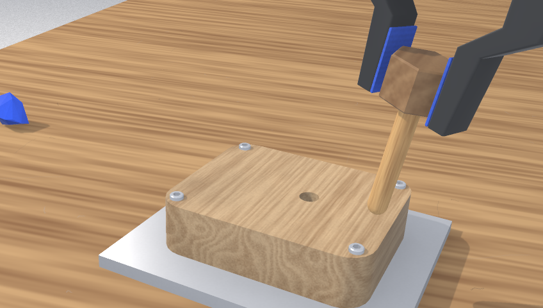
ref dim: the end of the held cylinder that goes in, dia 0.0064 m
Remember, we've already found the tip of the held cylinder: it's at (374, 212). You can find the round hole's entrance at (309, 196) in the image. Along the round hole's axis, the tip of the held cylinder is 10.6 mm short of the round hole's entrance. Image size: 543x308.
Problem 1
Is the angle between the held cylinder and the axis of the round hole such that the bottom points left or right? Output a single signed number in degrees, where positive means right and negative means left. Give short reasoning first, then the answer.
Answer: Bottom at (374, 212)
50 mm back along its center line: (426, 64)
If it were straight, that would be at (397, 55)
The difference has a component of 29.0 px right
At about 3.69 px/mm, that's 29.0 / 3.69 = 7.9 mm
Its top leans asin(7.9 / 50) = 9° that way, so its bottom points left
Answer: -9

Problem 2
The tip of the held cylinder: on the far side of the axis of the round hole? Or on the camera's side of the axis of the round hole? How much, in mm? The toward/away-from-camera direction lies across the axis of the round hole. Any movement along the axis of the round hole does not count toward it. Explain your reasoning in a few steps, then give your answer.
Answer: Bottom at (374, 212), round hole at (309, 196)
Gap along the axis ≈ 10.6 mm
Pushed straight in, it lands at (370, 241)
Its miss has a component of 36.7 px towards the camera
Scale that way ≈ 1.46 px/mm
Offset = 36.7 / 1.46 = 25.1 mm
Answer: camera's side, 25.1 mm

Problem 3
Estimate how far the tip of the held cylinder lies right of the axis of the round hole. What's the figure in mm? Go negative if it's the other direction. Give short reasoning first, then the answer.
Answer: Bottom at (374, 212), round hole at (309, 196)
Gap along the axis ≈ 10.6 mm
Pushed straight in, it lands at (370, 241)
Its miss has a component of 65.9 px right
Scale that way ≈ 2.98 px/mm
Offset = 65.9 / 2.98 = 22.1 mm
Answer: 22.1

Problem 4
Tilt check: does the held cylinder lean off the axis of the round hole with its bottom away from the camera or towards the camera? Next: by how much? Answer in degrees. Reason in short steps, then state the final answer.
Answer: If it were straight, the held cylinder would be seen about 62° from end-on
It's seen about 59° from end-on
Its top leans 62 - 59 = 3° towards the camera, so its bottom points away from the camera
Answer: away, 3°

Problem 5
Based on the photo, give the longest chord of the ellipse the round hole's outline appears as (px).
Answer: 20 px

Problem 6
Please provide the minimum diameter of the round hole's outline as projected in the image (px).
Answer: 9 px

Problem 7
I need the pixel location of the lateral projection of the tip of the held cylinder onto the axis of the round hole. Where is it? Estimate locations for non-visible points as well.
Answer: (311, 170)
